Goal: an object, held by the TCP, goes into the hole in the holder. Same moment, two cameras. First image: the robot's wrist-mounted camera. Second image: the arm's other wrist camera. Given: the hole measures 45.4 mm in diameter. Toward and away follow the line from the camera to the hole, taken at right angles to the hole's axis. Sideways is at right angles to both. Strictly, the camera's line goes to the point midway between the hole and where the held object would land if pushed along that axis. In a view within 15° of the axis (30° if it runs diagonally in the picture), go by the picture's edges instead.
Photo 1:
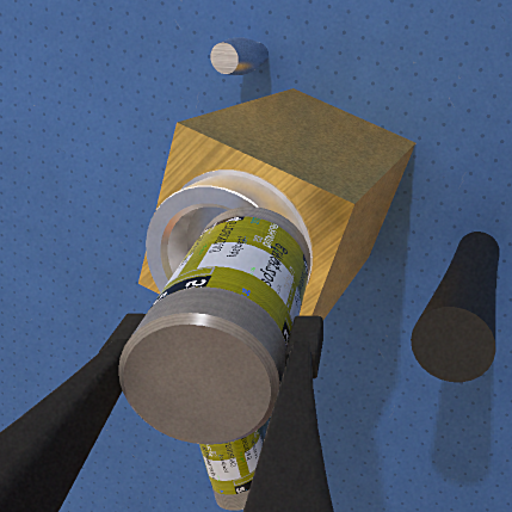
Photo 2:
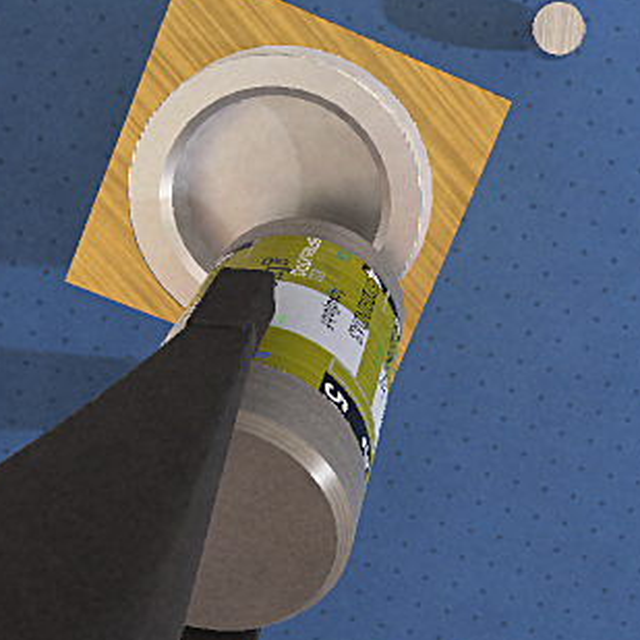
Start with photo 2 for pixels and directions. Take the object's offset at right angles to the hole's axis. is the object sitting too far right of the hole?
yes

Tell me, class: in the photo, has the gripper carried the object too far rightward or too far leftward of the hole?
It has carried it too far rightward.

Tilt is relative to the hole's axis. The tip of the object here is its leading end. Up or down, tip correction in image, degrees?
Down 13.5°

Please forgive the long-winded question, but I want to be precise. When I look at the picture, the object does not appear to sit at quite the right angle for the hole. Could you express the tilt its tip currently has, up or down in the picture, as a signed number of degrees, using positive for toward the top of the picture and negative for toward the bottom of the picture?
+13.5°

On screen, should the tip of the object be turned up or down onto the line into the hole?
down

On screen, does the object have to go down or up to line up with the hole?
Up

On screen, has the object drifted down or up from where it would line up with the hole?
Down

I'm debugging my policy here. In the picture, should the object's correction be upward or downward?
Upward

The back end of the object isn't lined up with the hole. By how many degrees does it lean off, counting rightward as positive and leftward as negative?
-4.6°

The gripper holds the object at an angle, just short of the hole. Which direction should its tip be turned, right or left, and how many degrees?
Left, 4.6 degrees

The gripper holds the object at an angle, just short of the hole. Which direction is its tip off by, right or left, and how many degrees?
Right, 4.6 degrees
